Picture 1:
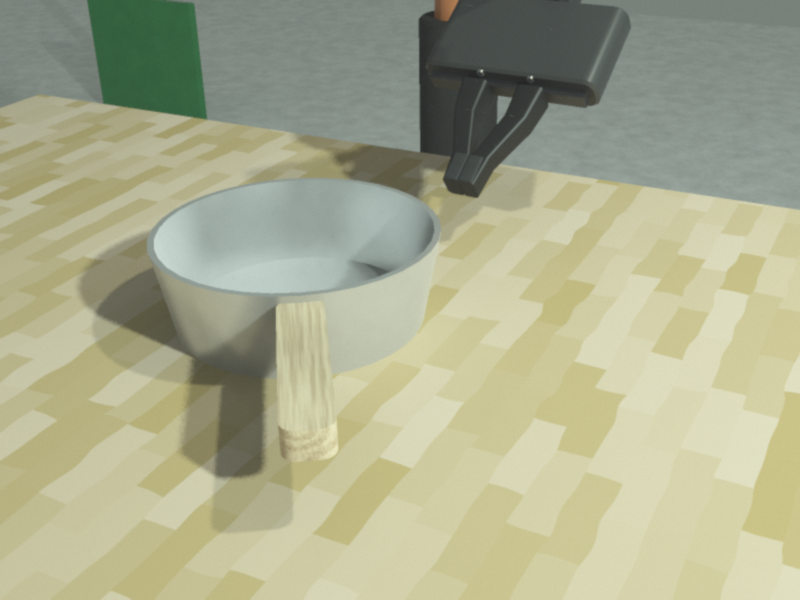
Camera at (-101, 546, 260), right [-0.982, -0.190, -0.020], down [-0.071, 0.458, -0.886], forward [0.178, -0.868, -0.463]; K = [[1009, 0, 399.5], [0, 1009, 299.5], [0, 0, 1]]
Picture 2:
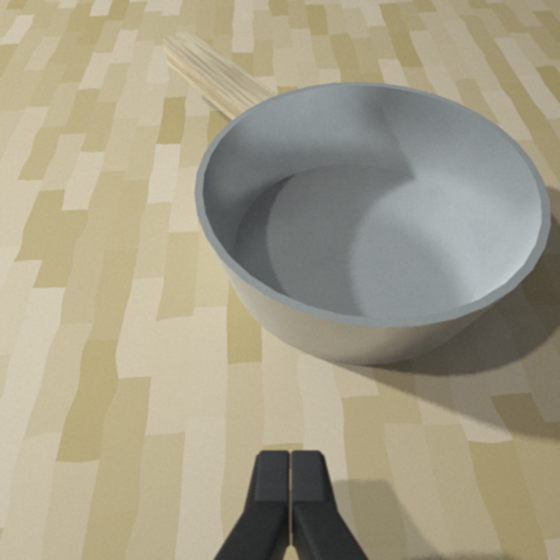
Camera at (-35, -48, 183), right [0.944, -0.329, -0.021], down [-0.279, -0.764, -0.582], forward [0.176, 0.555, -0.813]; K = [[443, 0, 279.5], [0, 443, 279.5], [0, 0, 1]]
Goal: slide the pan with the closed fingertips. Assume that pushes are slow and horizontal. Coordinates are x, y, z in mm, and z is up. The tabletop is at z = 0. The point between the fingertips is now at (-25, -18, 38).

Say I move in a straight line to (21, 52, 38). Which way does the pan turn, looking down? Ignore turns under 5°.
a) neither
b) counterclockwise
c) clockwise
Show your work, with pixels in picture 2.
The push goes from (290, 472) to (336, 262).
In picture 2, it goes mostly up.
The center of mass is at (349, 219). Projected to the push's height, it's at (353, 189).
The push's line passes through the center of mass.
Pushing up, through the center of mass, slides it with almost no turn.
Answer: a
